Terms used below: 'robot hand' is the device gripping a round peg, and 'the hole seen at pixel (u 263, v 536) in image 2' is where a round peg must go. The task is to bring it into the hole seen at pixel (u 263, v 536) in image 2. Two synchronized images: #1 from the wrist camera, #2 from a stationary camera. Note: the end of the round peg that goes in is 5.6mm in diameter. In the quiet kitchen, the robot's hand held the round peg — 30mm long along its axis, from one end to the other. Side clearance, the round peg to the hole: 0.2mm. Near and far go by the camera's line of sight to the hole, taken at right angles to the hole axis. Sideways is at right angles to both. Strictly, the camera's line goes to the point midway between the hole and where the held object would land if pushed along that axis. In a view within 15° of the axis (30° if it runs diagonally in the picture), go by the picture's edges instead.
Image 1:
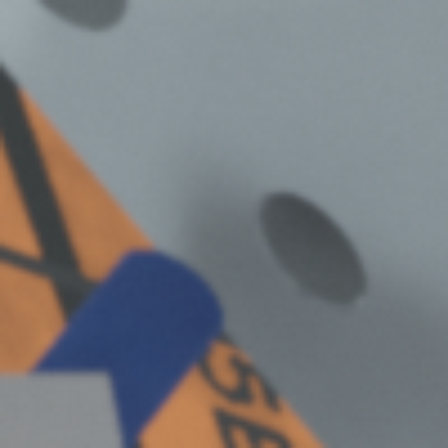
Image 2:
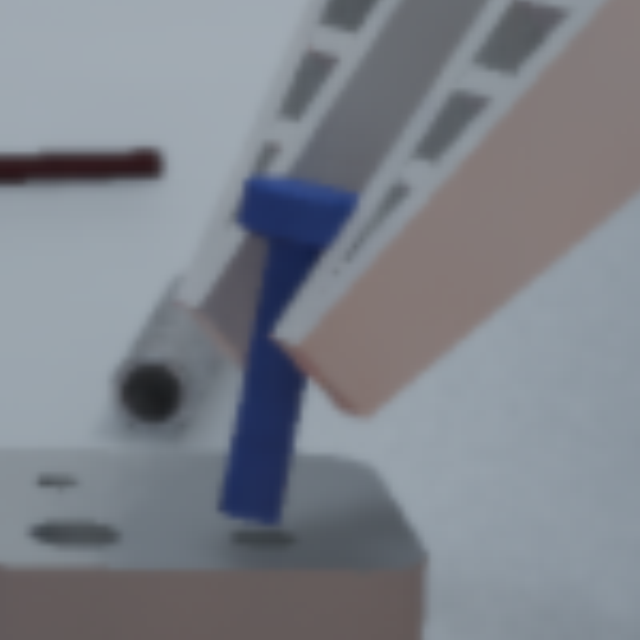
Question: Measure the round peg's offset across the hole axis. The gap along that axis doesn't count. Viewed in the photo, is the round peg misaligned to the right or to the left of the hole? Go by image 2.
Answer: Left
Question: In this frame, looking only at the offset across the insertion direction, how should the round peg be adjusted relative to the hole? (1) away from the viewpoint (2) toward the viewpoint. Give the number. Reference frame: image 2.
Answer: 1
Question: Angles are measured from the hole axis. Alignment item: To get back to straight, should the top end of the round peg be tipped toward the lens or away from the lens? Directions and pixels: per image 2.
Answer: The top end should be tipped 6° toward the lens.
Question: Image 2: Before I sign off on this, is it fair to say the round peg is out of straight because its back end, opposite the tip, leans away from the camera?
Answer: Yes
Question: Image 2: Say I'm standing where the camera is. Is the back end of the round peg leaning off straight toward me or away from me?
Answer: Away
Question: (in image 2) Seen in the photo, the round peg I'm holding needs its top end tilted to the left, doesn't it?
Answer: Yes
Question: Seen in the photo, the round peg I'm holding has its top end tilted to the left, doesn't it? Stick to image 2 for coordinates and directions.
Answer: No
